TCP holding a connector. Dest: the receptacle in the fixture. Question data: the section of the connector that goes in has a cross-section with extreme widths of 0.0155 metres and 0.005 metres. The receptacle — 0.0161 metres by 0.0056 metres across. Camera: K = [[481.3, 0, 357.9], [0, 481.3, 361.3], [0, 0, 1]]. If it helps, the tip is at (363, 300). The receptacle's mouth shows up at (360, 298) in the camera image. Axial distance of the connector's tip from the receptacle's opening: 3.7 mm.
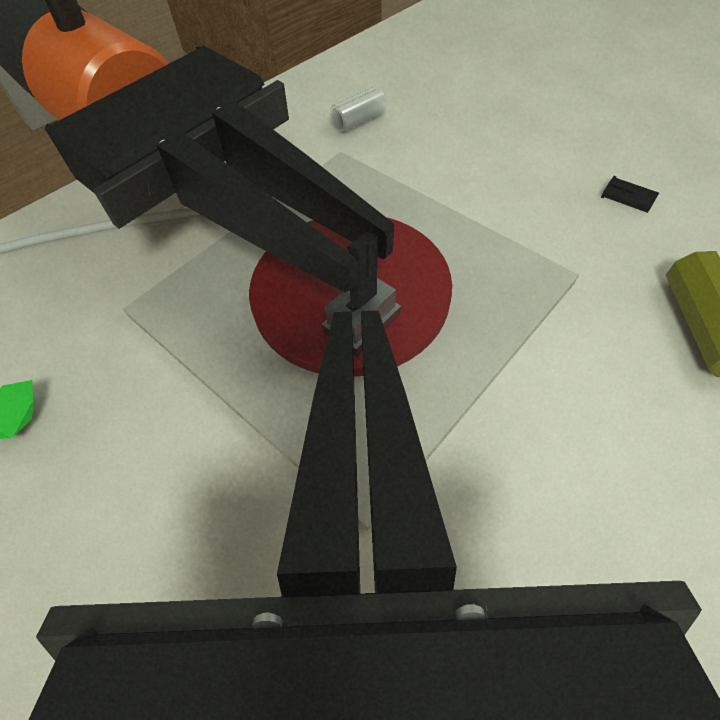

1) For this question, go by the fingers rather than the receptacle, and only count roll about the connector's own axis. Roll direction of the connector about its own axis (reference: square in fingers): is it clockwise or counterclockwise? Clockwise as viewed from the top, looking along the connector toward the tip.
Counterclockwise
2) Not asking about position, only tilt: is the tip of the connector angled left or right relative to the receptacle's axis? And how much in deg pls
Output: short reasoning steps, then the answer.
Tip at (363, 300)
20 mm back along its center line: (363, 259)
If it were straight, that would be at (362, 269)
The difference has a component of 1.8 px right
At about 2.37 px/mm, that's 1.8 / 2.37 = 0.8 mm
Its top leans asin(0.8 / 20) = 2° that way, so its tip points left
So: 2° left
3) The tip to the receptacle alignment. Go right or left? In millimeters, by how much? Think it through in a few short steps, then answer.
Tip at (363, 300), receptacle at (360, 298)
Gap along the axis ≈ 3.7 mm
Pushed straight in, it lands at (364, 305)
Its miss has a component of 3.2 px right
Scale that way ≈ 2.17 px/mm
Offset = 3.2 / 2.17 = 1.5 mm
So: 1.5 mm left
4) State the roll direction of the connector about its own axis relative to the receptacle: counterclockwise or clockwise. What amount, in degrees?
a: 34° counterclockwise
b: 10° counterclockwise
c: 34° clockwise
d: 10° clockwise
b
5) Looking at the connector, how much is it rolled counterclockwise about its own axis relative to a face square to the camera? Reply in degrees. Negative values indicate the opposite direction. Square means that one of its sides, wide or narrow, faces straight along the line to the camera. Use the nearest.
-32
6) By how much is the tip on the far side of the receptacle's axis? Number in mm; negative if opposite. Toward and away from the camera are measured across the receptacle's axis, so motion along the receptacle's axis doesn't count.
-4.2
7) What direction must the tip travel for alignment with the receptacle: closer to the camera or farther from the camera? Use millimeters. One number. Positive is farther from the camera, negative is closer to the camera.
4.2
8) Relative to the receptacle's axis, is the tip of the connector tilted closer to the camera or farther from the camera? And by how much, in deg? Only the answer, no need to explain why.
20° closer
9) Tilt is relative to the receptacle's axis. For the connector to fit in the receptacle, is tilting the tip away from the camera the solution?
Yes
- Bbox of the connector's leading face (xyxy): [350, 291, 377, 309]
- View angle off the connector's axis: 60°
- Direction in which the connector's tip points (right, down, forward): [0.01, 0.79, 0.61]
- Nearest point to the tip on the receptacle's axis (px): (360, 293)
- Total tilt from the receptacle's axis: 20°
